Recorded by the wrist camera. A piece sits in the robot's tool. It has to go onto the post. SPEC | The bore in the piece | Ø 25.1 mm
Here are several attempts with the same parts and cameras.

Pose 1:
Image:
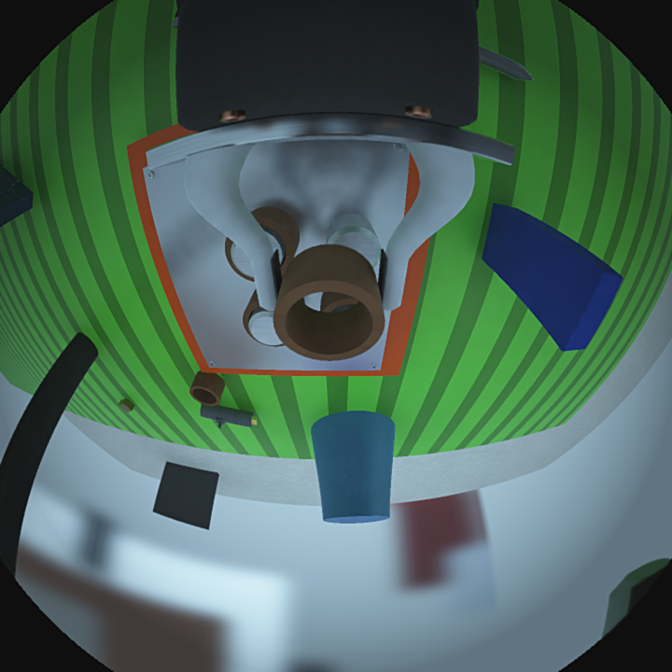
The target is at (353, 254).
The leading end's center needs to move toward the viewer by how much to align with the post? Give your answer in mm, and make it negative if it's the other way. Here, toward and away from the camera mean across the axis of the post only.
2.9
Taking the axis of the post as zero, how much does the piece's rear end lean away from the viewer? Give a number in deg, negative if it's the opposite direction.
5.9
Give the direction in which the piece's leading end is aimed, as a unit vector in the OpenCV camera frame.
[0.00, -0.73, 0.68]

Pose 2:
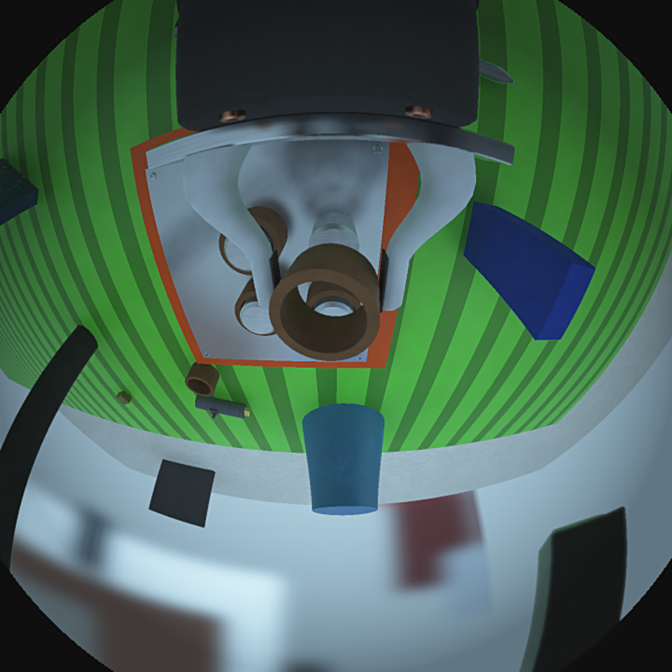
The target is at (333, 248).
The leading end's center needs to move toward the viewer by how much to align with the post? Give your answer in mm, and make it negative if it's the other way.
2.2
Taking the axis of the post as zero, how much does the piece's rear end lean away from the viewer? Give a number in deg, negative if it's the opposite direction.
-1.3
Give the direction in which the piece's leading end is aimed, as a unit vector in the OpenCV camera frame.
[0.13, -0.64, 0.76]

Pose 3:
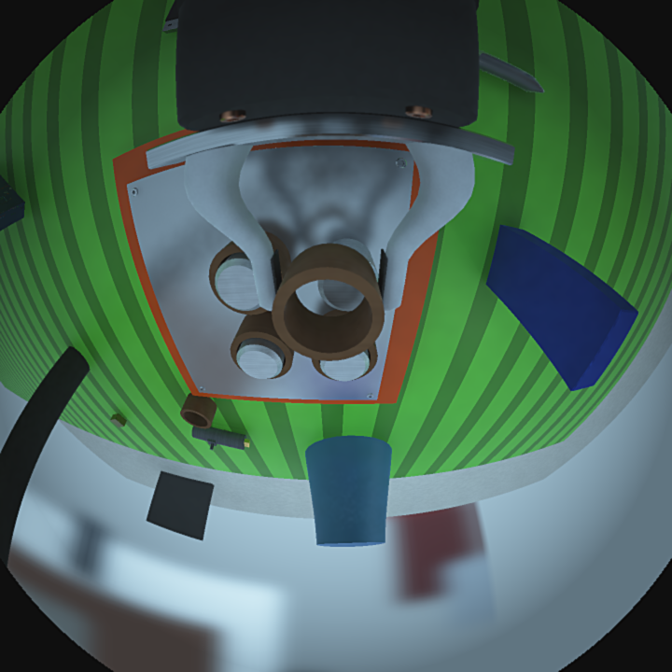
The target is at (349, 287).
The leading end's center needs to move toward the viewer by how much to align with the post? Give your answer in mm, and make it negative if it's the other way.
-2.2
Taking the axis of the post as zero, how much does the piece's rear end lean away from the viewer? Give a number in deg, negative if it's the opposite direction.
0.1
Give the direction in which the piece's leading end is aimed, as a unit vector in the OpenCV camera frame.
[0.02, -0.62, 0.78]

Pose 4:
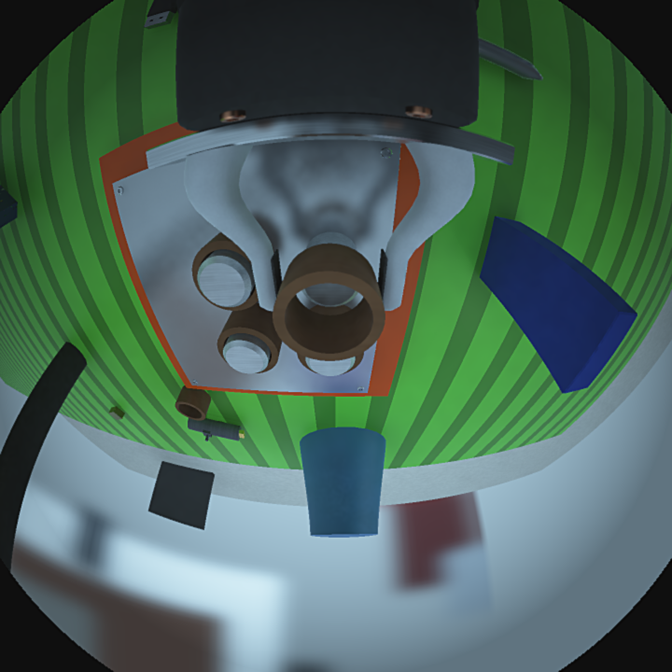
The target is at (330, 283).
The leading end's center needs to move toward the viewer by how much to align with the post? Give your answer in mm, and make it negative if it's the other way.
0.0
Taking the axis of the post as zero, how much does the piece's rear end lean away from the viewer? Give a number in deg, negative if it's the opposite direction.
0.0
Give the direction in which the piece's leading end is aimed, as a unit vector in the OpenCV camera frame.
[0.00, -0.66, 0.75]

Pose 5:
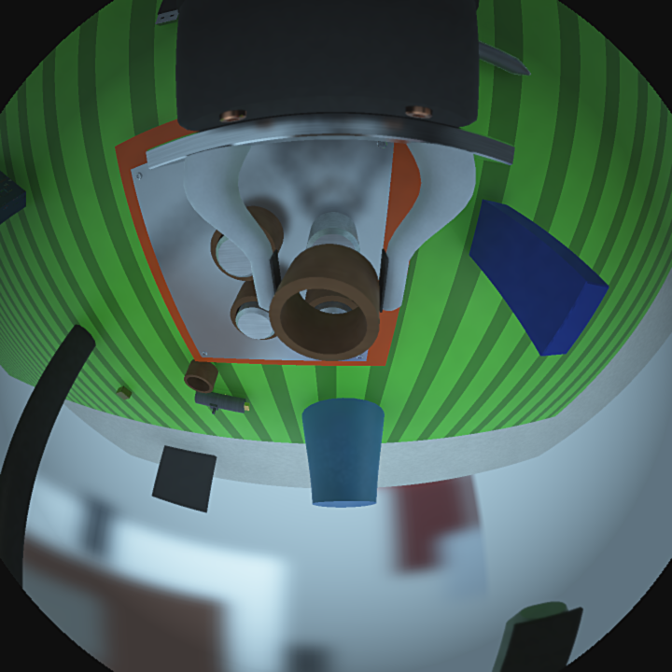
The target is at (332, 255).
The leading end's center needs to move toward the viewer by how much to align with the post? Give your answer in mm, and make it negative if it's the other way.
0.8
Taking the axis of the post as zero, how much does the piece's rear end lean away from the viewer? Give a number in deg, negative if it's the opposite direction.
0.2
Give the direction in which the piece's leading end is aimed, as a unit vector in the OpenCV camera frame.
[0.12, -0.71, 0.70]

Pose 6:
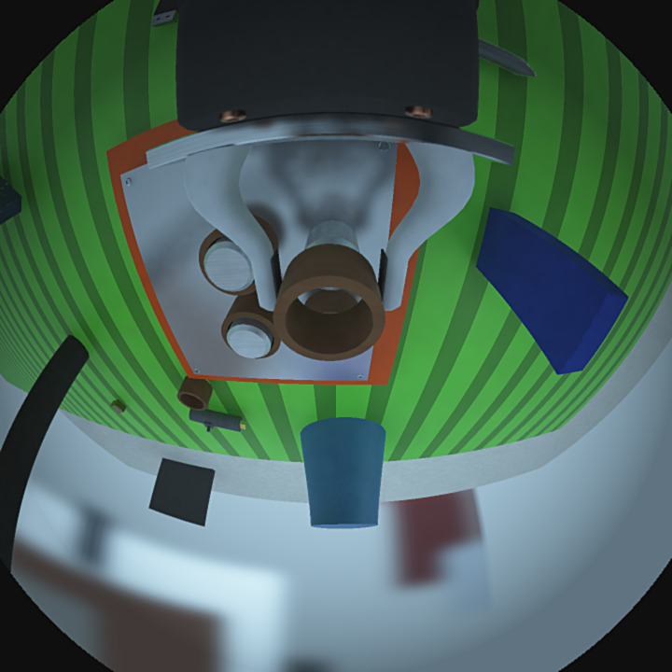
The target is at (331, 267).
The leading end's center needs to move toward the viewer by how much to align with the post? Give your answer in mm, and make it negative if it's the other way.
2.4
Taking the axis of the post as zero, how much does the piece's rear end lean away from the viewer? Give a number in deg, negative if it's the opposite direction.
2.2
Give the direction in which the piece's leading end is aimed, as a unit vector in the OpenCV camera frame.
[-0.01, -0.70, 0.72]

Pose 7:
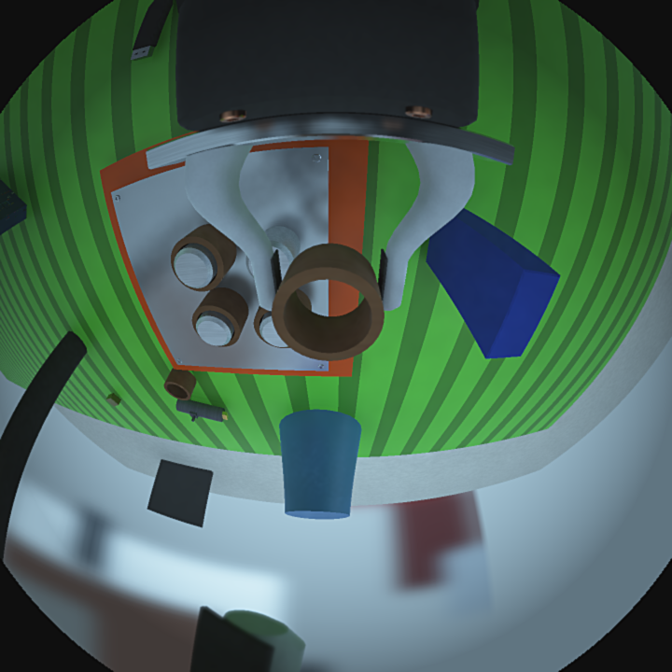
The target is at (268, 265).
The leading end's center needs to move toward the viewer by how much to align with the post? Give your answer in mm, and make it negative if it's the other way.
-12.1
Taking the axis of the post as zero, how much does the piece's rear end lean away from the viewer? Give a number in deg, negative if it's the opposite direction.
-1.9
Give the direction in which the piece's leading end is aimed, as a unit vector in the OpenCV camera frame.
[0.03, -0.63, 0.78]
